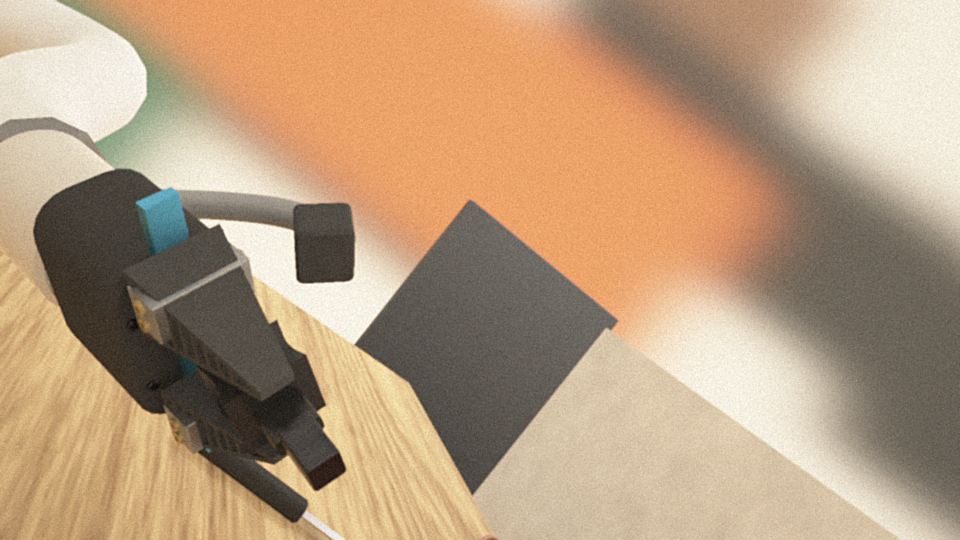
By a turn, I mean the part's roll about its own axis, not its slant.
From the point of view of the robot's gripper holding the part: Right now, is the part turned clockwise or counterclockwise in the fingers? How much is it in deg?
Clockwise, 9 deg

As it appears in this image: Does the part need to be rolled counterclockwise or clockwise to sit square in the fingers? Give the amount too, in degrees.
Clockwise, 9 deg

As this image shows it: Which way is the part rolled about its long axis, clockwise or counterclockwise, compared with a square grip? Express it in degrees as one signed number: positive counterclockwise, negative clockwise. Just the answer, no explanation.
9
